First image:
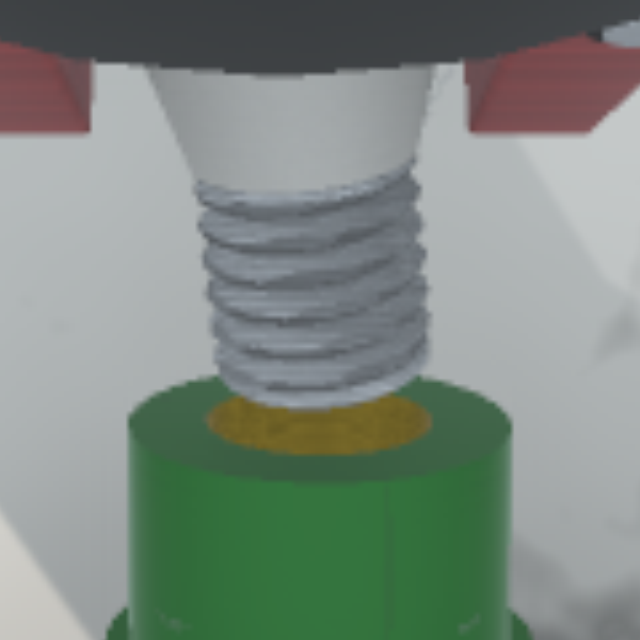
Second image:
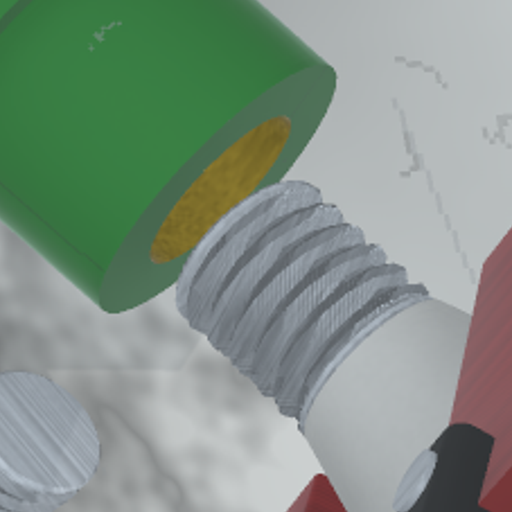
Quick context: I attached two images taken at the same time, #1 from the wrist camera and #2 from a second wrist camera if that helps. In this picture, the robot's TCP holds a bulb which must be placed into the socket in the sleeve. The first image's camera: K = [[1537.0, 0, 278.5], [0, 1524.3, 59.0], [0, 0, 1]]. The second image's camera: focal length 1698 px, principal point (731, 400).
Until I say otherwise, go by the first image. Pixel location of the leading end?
(324, 361)
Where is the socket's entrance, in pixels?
(319, 418)
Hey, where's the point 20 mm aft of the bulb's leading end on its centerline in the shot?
(299, 114)
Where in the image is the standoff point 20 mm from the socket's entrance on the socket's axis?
(319, 170)
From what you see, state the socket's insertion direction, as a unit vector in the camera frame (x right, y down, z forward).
[0.00, 1.00, 0.07]
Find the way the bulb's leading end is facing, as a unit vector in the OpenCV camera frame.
[0.10, 0.96, 0.25]
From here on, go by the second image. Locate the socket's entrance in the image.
(221, 190)
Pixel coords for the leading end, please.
(244, 247)
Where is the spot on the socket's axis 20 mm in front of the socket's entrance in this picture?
(387, 336)
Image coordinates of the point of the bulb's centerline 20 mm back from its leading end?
(401, 395)
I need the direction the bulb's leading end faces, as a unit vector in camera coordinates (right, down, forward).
[-0.73, -0.66, 0.16]
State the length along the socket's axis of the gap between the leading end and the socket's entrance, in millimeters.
5.7 mm
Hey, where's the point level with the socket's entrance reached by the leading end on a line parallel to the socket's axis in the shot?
(196, 204)
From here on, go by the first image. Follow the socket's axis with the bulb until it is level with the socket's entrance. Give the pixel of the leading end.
(324, 433)
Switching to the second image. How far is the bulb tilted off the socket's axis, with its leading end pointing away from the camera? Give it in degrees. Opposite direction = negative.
+12.1
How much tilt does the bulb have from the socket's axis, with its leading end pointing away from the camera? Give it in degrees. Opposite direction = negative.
+12.1
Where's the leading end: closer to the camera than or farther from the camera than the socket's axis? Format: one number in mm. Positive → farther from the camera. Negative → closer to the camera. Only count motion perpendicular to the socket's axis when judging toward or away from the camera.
-3.0
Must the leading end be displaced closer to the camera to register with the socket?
no
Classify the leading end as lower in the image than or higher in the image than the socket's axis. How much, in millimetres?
lower, 2.5 mm
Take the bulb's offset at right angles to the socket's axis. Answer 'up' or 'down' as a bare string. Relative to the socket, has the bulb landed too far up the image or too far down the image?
down
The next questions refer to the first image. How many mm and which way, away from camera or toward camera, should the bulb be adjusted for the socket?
3.9 mm away from the camera.
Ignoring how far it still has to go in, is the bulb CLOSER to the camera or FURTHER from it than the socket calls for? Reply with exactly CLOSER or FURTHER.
CLOSER
